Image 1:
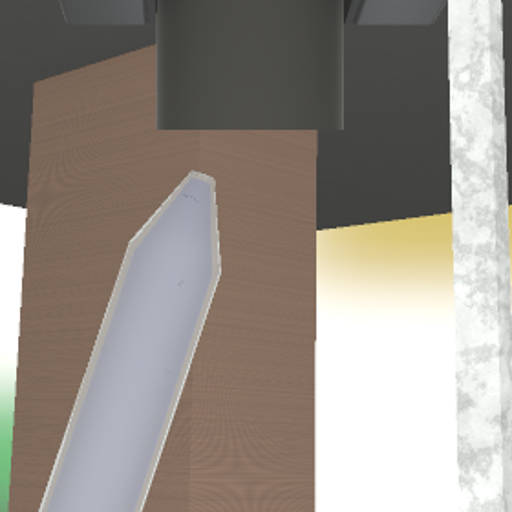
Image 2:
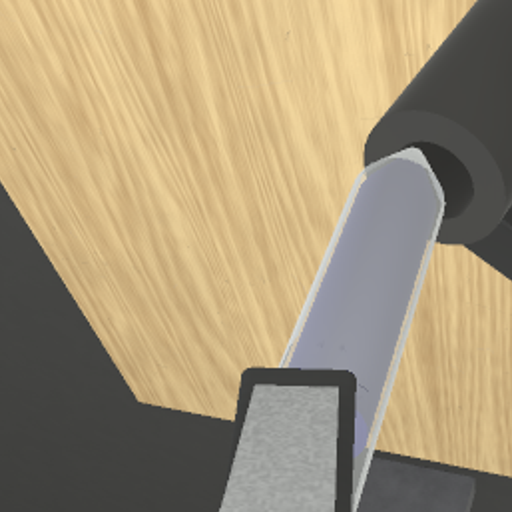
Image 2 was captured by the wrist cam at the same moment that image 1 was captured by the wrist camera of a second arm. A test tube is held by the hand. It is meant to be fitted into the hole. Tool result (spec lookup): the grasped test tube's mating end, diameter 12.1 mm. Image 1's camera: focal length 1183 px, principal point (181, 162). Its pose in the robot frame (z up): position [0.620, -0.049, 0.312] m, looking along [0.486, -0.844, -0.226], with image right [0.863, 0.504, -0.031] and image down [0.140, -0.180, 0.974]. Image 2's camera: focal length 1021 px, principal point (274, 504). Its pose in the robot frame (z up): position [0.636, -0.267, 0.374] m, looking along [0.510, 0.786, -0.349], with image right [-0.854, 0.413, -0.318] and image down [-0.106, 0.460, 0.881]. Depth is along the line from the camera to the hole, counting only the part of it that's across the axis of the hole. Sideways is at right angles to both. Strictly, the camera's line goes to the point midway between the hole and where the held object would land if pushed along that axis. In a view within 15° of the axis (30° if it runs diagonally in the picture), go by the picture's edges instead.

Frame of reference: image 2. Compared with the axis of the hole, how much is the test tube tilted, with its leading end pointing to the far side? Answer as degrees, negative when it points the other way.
+17
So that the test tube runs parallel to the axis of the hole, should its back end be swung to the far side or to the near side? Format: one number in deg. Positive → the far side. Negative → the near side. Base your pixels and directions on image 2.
+17
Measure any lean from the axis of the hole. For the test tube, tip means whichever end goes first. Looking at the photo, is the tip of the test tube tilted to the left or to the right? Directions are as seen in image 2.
To the left.
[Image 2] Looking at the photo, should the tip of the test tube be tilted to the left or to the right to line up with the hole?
To the right.
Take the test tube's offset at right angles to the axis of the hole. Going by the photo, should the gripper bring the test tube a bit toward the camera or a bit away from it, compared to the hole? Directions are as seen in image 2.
A bit away from the camera, 6.9 mm.
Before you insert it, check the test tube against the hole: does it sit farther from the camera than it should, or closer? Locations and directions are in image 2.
Closer
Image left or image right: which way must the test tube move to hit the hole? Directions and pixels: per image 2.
Image right
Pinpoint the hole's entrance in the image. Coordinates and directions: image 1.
(249, 130)
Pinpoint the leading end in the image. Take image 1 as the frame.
(202, 174)
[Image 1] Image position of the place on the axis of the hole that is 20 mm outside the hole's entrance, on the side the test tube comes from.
(249, 295)
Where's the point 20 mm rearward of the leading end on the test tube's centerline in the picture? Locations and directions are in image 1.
(152, 326)
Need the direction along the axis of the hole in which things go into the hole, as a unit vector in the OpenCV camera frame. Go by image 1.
[0.00, -1.00, -0.03]
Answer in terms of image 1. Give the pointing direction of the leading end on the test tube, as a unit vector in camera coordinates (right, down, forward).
[0.32, -0.95, 0.07]
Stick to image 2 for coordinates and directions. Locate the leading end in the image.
(412, 157)
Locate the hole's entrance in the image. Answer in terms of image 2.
(432, 181)
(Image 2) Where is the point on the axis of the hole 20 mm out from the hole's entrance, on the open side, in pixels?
(364, 272)
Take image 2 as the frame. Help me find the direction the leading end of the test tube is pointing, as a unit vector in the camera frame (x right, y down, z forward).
[0.27, -0.73, 0.64]
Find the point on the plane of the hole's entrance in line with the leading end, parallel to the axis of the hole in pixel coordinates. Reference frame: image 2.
(431, 133)
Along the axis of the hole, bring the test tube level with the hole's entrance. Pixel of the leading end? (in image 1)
(202, 129)
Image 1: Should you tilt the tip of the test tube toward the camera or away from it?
toward
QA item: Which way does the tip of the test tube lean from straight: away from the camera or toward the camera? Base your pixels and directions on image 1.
The tip leans 6° away from the camera.
